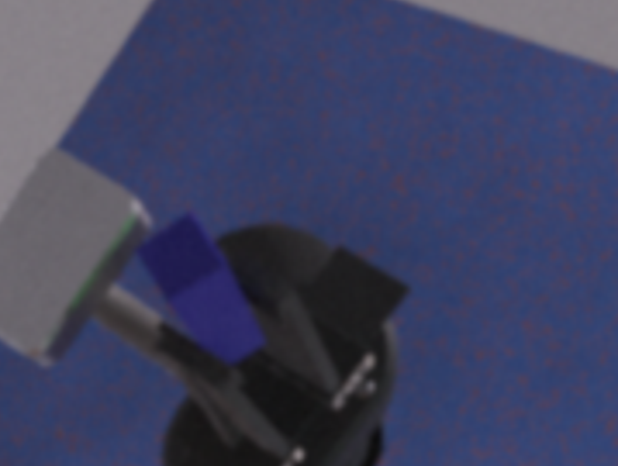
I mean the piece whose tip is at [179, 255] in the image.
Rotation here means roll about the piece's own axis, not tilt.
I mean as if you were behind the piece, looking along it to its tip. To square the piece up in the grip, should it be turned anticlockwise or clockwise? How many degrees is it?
23° clockwise

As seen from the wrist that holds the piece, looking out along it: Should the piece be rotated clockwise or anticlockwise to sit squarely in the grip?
clockwise

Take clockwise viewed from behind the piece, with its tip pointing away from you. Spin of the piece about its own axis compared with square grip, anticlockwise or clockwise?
anticlockwise
